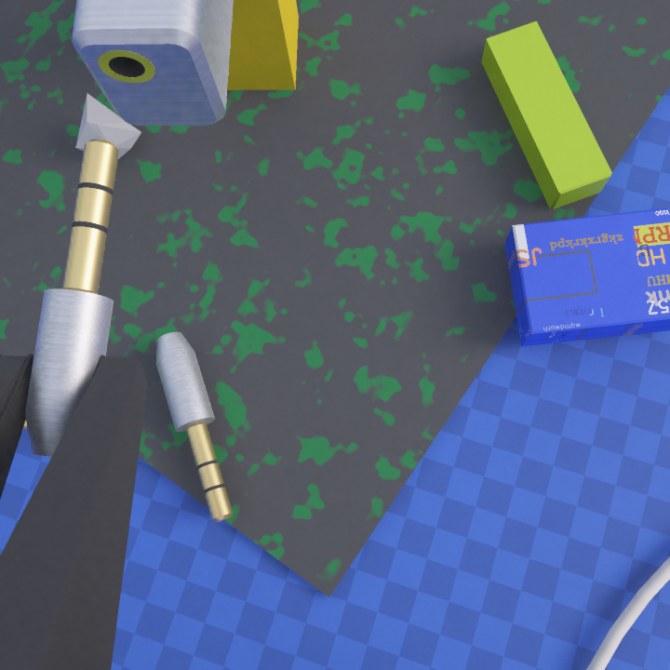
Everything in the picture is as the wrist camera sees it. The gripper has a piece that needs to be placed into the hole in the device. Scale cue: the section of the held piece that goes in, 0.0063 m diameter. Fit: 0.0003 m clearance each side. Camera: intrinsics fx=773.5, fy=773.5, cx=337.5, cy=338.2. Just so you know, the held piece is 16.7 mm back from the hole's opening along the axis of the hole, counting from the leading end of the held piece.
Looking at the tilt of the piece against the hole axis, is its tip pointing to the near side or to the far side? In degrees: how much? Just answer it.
7 degrees to the near side
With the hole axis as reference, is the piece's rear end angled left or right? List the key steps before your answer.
Tip at (102, 143)
50 mm back along its center line: (63, 403)
If it were straight, that would be at (73, 401)
The difference has a component of 10.9 px left
At about 5.91 px/mm, that's 10.9 / 5.91 = 1.8 mm
Its rear end leans asin(1.8 / 50) = 2° that way, so its tip points right
Answer: left
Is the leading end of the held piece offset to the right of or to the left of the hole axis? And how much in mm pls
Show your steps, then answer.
Tip at (102, 143), hole at (126, 67)
Gap along the axis ≈ 16.7 mm
Pushed straight in, it lands at (111, 66)
Its miss has a component of 15.8 px left
Scale that way ≈ 5.36 px/mm
Offset = 15.8 / 5.36 = 2.9 mm
Answer: 2.9 mm left
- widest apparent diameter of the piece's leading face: 24 px
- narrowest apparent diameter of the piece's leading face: 8 px
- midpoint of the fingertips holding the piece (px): (71, 366)
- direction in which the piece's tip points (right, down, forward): [0.10, -0.98, 0.15]
